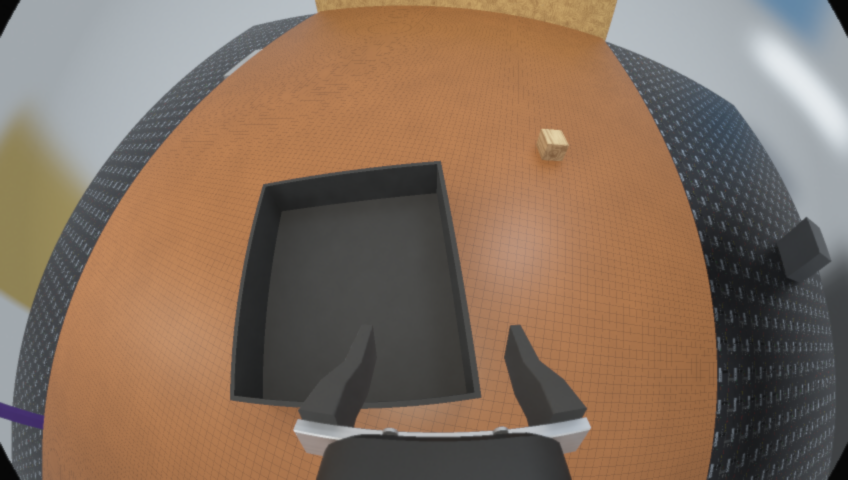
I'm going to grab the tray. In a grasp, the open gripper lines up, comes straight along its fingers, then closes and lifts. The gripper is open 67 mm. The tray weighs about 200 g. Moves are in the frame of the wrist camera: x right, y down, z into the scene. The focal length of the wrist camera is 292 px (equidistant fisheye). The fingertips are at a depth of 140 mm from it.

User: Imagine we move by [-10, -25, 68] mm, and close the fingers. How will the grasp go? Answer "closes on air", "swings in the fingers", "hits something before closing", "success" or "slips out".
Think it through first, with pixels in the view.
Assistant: Open fingertips: [375, 277] and [468, 278]
Their height above the table: 41 mm
Way in: clear.
The fingers overlap it by 20 mm from their tips.
Width at the pads: 5 mm
Once gripped, the pads press on it head-on.
Weight: about 200 g
Center of mass: [350, 284]
The pads can hold that.
Answer: success

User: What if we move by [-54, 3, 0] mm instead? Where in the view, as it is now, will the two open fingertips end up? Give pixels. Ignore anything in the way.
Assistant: [280, 340] and [400, 350]

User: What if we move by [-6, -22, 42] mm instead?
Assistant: [375, 286] and [481, 287]

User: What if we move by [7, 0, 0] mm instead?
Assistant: [388, 342] and [519, 341]

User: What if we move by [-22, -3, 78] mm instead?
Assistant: [363, 303] and [450, 305]

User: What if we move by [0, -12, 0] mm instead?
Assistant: [374, 319] and [508, 319]

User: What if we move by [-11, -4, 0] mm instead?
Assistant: [353, 333] and [486, 335]

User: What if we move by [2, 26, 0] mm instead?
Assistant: [380, 386] and [506, 386]

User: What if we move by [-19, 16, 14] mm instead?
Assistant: [348, 357] and [465, 361]
